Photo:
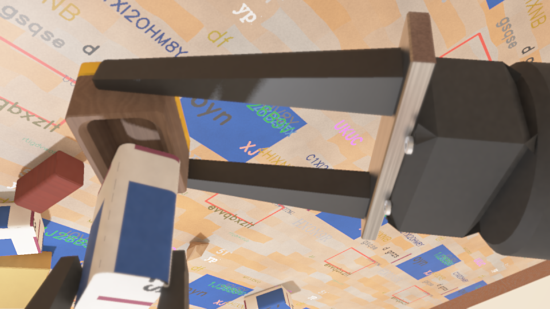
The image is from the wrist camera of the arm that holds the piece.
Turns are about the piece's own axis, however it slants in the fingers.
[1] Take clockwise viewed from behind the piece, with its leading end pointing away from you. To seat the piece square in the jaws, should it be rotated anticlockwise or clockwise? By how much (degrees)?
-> anticlockwise, 29.9°
